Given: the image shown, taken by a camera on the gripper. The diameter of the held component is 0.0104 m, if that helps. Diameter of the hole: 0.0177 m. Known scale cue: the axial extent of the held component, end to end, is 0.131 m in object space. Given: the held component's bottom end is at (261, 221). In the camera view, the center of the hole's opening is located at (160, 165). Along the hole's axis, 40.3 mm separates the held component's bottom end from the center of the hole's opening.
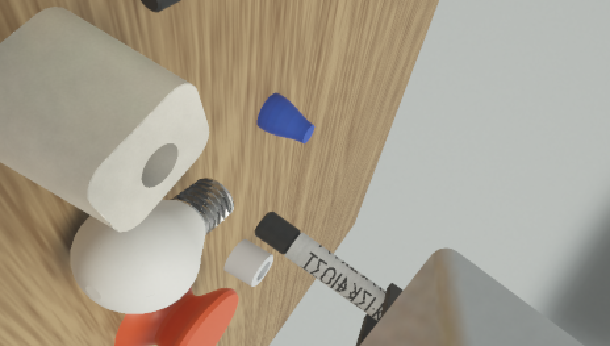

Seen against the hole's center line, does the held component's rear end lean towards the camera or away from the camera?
Away
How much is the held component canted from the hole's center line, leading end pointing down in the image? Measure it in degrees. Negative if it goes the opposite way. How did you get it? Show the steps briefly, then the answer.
Leading end at (261, 221)
30 mm back along its center line: (333, 272)
If it were straight, that would be at (337, 266)
The difference has a component of 6.8 px down in the image
At about 2.88 px/mm, that's 6.8 / 2.88 = 2.4 mm
Its rear end leans asin(2.4 / 30) = 5° that way, so its leading end points up in the image
So: -5
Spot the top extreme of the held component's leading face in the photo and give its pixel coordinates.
(269, 212)
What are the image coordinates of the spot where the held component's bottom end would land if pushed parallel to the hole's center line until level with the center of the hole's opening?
(160, 161)
